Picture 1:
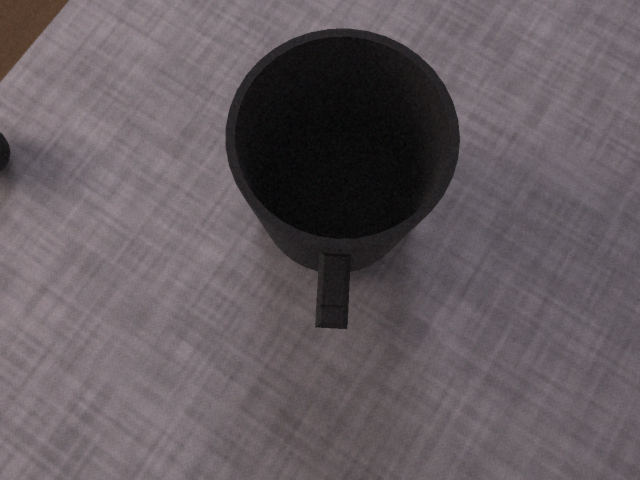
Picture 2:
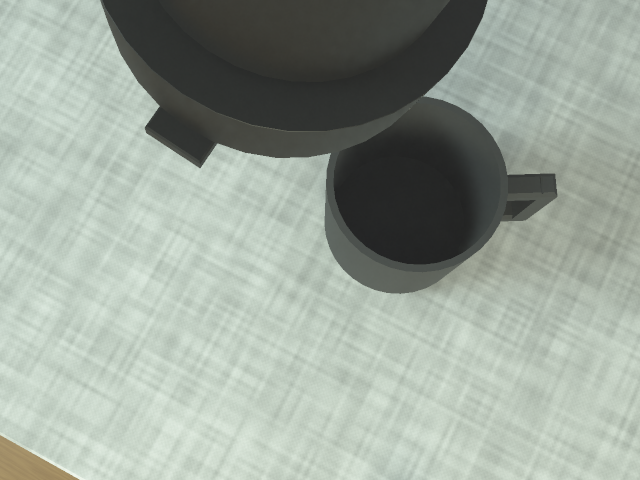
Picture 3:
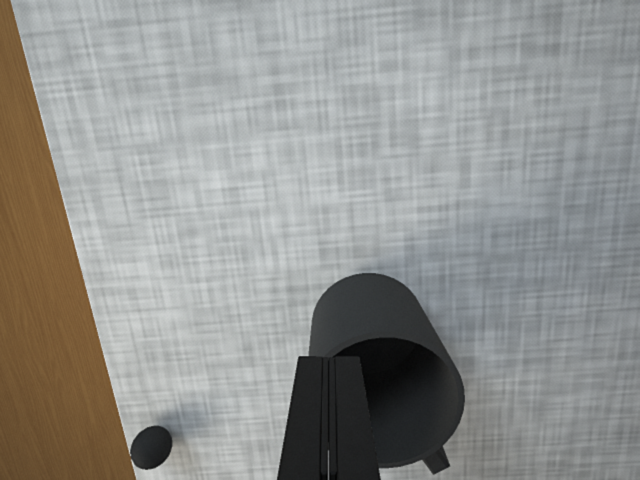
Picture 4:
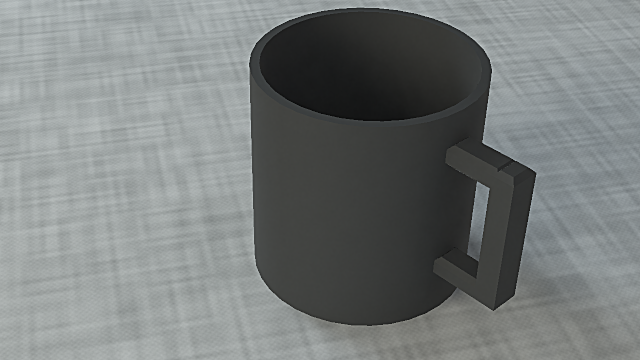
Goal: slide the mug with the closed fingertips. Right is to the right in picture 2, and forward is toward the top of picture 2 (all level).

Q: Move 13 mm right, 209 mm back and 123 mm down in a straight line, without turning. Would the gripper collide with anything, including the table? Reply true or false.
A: false
